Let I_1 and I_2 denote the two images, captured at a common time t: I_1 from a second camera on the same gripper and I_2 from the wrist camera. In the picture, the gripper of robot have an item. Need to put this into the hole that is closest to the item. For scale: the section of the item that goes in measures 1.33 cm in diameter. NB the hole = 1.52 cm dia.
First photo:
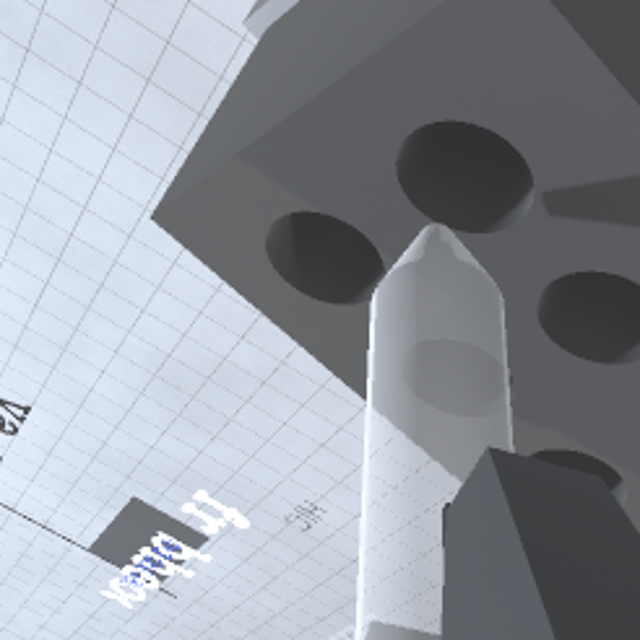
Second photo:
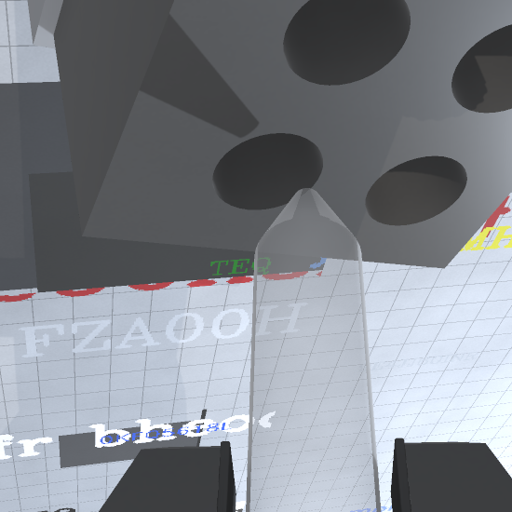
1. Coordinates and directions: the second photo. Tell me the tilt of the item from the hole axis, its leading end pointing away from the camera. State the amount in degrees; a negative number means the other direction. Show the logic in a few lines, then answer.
If it were straight, the item would be seen about 52° from end-on
It's seen about 38° from end-on
Its tail end leans 52 - 38 = 14° nearer to the camera, so its leading end points further from the camera
So: 14
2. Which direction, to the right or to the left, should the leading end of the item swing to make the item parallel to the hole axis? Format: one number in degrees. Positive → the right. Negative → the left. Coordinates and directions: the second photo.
-10
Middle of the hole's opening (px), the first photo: (464, 179)
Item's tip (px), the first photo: (436, 236)
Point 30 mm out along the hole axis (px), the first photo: (377, 391)
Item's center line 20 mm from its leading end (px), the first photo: (437, 365)
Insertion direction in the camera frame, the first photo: [0.29, -0.78, 0.56]
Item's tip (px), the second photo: (306, 198)
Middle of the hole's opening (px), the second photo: (268, 173)
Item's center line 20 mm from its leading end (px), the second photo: (308, 304)
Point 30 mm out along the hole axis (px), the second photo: (319, 363)
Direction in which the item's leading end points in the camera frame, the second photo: [0.01, -0.74, 0.68]
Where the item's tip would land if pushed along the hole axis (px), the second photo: (298, 168)
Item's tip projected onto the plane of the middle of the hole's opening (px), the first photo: (449, 203)
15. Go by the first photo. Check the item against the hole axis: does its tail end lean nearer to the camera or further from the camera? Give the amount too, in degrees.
11° nearer
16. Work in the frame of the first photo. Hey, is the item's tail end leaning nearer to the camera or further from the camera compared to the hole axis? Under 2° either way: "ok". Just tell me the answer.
Nearer
